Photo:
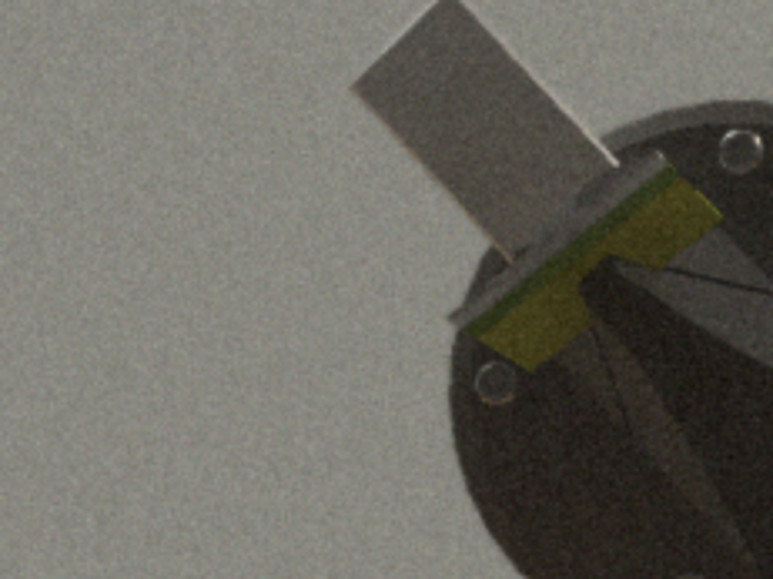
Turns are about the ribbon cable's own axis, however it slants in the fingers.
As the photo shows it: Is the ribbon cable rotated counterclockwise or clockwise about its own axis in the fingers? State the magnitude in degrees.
6 degrees clockwise
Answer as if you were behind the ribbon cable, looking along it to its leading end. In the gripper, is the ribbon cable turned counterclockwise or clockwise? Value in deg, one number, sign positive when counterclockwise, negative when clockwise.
6
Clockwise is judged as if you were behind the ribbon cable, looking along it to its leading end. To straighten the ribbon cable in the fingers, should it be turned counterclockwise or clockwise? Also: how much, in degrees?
6 degrees clockwise
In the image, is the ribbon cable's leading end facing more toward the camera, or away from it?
toward
